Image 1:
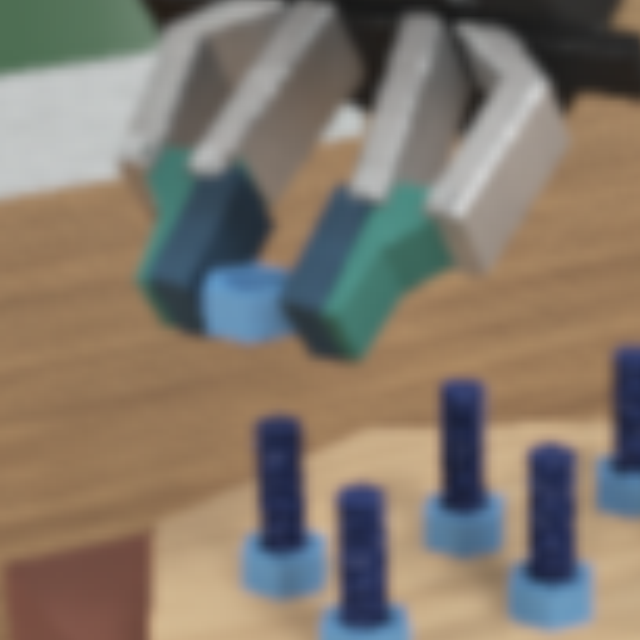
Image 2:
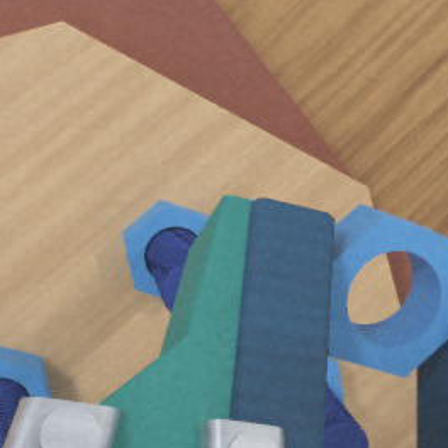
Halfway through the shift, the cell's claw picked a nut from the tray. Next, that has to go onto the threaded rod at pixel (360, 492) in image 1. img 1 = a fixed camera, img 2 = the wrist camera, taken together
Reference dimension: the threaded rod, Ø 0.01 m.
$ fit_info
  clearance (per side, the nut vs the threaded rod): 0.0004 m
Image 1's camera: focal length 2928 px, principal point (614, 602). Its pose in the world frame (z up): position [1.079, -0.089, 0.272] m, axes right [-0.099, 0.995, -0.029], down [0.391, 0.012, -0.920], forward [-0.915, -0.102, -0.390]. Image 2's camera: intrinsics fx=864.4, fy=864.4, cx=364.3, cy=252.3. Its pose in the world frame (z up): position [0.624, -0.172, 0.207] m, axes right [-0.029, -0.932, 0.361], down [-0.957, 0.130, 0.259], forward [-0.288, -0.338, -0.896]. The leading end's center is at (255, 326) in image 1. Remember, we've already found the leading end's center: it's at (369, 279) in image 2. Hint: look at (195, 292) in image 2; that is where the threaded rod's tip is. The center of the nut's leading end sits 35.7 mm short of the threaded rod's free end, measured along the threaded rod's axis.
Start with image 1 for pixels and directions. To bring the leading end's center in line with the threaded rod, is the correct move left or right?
Right
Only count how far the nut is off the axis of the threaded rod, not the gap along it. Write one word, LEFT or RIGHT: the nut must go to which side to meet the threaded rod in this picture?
RIGHT
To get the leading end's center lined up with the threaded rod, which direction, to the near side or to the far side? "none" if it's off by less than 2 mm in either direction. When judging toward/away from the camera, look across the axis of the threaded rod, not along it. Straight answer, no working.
Far side
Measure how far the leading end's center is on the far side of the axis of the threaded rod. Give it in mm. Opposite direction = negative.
-5
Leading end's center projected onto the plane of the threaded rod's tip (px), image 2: (294, 225)
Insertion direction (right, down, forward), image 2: [-0.32, -0.21, 0.92]
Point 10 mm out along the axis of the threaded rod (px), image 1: (358, 443)
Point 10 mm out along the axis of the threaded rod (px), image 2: (205, 310)
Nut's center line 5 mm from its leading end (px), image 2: (384, 291)
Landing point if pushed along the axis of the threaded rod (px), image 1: (264, 507)
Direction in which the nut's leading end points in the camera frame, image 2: [-0.32, -0.22, 0.92]
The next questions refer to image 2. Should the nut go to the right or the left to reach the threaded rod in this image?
The left
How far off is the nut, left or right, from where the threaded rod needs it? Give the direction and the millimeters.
16 mm right
